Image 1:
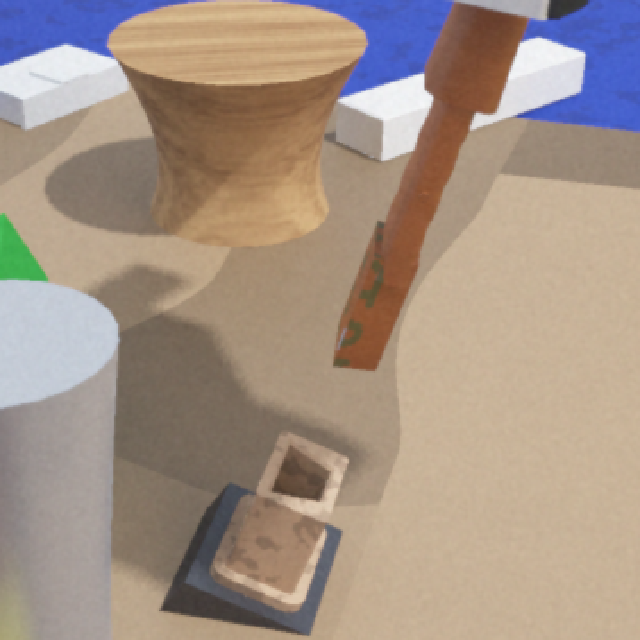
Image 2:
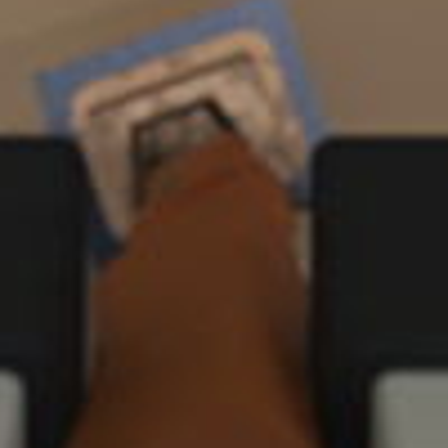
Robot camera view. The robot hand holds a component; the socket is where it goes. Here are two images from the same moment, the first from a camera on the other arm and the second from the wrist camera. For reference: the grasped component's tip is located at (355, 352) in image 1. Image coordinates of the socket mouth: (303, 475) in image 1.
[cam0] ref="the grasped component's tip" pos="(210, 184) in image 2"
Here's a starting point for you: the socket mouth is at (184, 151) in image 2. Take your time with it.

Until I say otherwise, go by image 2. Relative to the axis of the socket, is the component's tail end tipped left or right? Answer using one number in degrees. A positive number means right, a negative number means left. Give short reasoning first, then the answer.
Tip at (210, 184)
50 mm back along its center line: (203, 336)
If it were straight, that would be at (199, 303)
The difference has a component of 3.5 px right
At about 17.67 px/mm, that's 3.5 / 17.67 = 0.2 mm
Its tail end leans asin(0.2 / 50) = 0° that way
Answer: 0
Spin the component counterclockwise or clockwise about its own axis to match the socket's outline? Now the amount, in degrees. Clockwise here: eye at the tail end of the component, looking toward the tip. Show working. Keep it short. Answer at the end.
Across its tip, its midline runs from (151, 214) to (268, 154)
Matched to the socket, that would run from (148, 206) to (272, 162)
So it's rolled about 7° counterclockwise
Answer: Clockwise, 7 degrees
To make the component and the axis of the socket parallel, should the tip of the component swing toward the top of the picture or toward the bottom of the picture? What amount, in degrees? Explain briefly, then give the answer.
Tip at (210, 184)
50 mm back along its center line: (203, 336)
If it were straight, that would be at (199, 303)
The difference has a component of 32.7 px toward the bottom of the picture
At about 18.2 px/mm, that's 32.7 / 18.2 = 1.8 mm
Its tail end leans asin(1.8 / 50) = 2° that way, so its tip points toward the top of the picture
Answer: Down, 2 degrees
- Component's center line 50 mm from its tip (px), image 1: (482, 33)
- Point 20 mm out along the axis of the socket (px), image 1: (347, 377)
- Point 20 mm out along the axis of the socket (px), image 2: (179, 178)
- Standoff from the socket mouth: 26.4 mm
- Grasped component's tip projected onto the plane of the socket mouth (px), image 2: (213, 147)
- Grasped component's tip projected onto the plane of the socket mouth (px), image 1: (297, 483)
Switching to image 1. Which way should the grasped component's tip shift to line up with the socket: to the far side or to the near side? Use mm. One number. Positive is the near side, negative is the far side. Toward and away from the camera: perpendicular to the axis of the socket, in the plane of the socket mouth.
-2.7
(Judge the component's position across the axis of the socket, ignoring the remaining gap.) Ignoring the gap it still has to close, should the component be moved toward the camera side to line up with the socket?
No
